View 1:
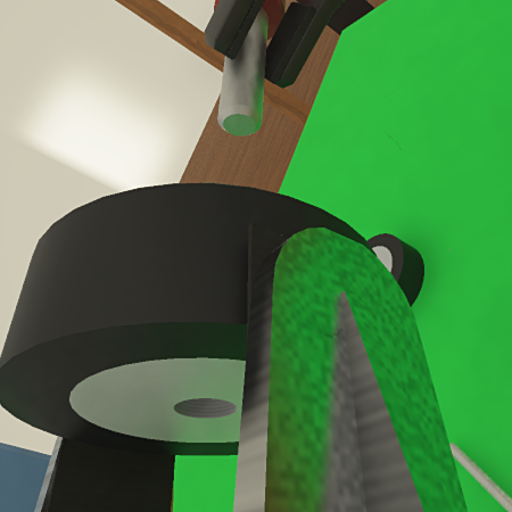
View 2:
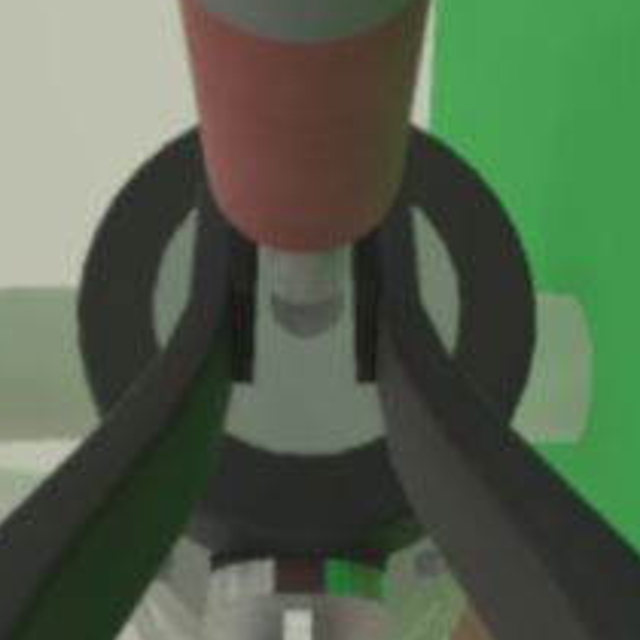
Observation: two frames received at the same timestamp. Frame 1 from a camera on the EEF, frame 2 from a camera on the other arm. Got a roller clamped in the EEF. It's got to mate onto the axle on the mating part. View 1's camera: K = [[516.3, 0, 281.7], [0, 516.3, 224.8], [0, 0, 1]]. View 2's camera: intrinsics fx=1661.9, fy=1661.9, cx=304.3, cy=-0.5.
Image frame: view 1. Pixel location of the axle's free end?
(239, 125)
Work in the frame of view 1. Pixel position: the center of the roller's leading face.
(212, 290)
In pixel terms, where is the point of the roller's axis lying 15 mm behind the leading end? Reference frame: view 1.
(207, 378)
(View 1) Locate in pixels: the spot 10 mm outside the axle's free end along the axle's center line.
(235, 166)
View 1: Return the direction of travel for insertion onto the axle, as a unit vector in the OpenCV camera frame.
[0.03, -0.85, 0.52]
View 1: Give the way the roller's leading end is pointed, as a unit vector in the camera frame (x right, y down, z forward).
[-0.03, -0.80, 0.60]
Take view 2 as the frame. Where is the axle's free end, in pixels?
(304, 264)
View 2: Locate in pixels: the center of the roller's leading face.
(307, 301)
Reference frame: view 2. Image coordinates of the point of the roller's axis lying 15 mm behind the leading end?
(305, 341)
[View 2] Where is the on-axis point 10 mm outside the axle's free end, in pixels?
(304, 288)
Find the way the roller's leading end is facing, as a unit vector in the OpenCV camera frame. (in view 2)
[0.01, -0.50, -0.86]
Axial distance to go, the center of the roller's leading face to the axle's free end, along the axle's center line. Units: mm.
33.5 mm
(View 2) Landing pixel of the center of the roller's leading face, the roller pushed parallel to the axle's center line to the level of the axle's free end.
(307, 222)
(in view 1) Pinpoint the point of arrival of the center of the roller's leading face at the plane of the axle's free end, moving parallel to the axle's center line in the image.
(228, 137)
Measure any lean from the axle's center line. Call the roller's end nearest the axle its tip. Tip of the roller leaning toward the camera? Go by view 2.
No
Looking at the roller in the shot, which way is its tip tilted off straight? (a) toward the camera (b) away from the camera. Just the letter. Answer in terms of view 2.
b
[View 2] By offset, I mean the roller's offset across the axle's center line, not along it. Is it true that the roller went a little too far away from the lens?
Yes
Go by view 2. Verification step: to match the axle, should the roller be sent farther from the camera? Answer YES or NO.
NO
